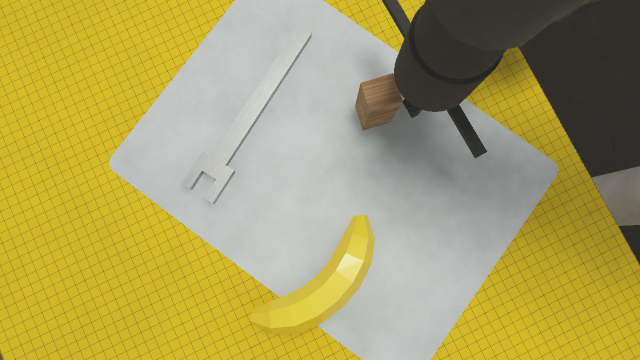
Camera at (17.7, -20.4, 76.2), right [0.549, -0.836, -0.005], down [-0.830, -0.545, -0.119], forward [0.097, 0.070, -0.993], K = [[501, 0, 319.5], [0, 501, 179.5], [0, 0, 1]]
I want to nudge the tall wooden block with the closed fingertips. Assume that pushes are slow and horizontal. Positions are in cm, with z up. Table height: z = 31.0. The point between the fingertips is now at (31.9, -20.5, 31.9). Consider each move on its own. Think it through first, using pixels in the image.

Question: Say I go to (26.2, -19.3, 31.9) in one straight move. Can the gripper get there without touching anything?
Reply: Path of the gripper's tip: (410, 108) to (364, 152)
Height above the table: 0.9 cm to 0.9 cm
After 1.3 cm, a finger hits the tall wooden block at (400, 94).
Answer: No.

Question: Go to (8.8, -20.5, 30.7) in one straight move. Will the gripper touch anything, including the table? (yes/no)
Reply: Path of the gripper's tip: (410, 108) to (268, 324)
Height above the table: 0.9 cm to -0.3 cm
After 1.6 cm, a finger hits the tall wooden block at (401, 99).
Answer: yes

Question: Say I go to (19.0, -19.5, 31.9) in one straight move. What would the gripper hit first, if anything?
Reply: Path of the gripper's tip: (410, 108) to (323, 221)
Height above the table: 0.9 cm to 0.9 cm
After 1.5 cm, a finger hits the tall wooden block at (401, 97).
Answer: The tall wooden block
